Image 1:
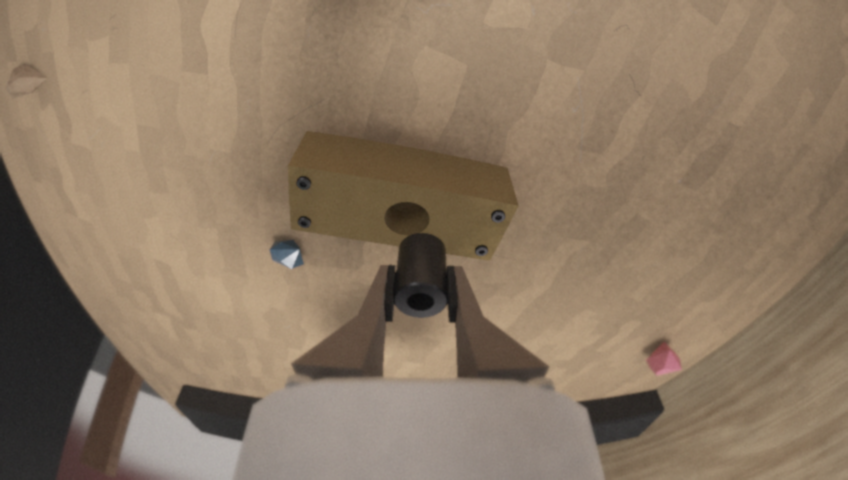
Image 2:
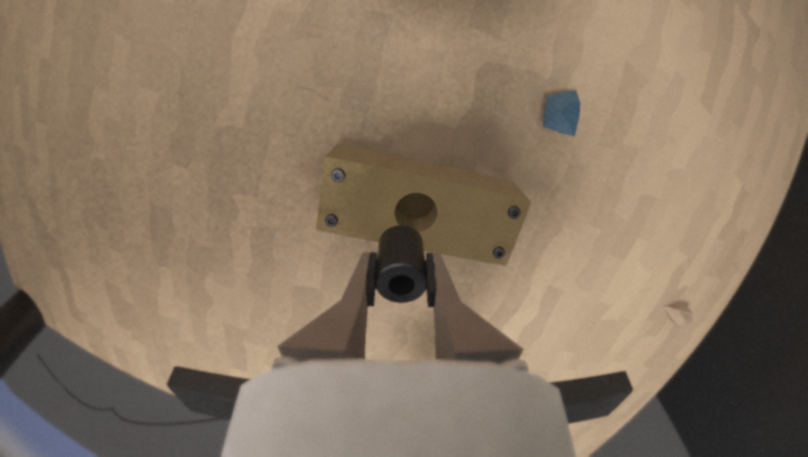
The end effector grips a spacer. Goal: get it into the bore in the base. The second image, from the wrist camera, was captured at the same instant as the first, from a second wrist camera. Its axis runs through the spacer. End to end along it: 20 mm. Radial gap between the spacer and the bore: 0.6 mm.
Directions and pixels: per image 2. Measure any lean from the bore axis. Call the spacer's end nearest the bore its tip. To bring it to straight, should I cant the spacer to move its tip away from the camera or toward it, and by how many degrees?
Tip away from the camera, 6°
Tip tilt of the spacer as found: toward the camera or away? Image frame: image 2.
As found, the tip is tilted 6° toward the camera.
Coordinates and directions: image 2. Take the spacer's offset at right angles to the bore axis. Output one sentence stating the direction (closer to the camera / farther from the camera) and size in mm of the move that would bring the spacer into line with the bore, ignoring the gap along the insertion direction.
Move it 3.0 mm closer to the camera.
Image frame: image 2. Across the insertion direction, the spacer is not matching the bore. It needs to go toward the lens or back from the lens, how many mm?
Toward the lens, 3.0 mm.
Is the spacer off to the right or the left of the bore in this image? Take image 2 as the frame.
The left
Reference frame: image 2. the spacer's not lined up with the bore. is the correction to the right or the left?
to the right
